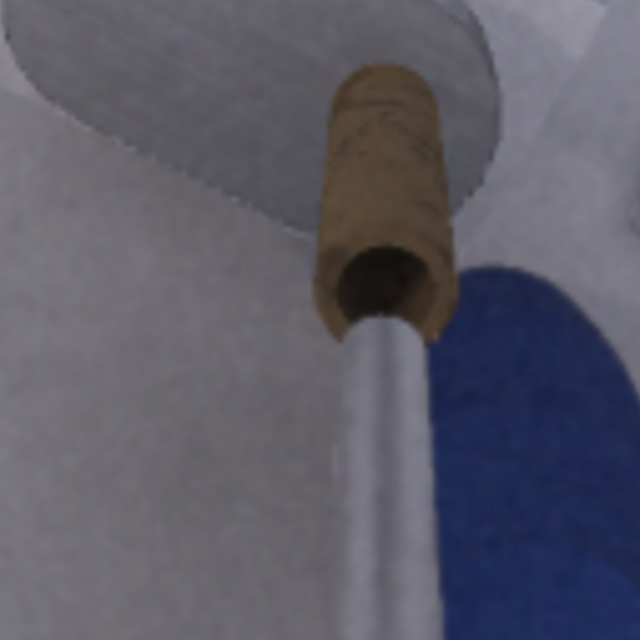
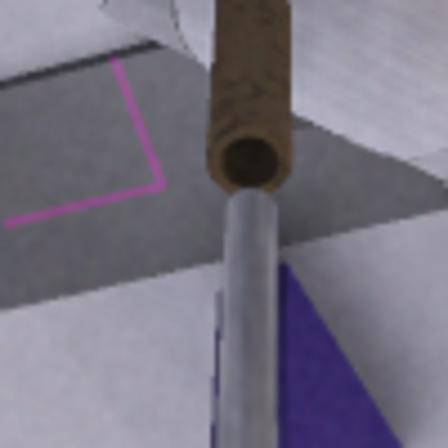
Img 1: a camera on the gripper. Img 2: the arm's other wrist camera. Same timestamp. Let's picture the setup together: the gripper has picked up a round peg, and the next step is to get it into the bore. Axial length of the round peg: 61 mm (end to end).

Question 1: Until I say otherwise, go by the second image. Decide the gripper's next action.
It's lined up and straight, so guide it straight in.
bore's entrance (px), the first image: (386, 292)
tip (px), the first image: (382, 356)
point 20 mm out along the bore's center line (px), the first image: (387, 465)
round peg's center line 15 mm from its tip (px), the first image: (382, 506)
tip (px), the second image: (250, 210)
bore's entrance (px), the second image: (249, 162)
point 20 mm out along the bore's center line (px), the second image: (246, 281)
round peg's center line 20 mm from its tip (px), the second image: (248, 339)
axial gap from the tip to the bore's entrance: 8.5 mm
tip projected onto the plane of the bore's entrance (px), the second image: (251, 162)
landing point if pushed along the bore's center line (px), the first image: (381, 292)
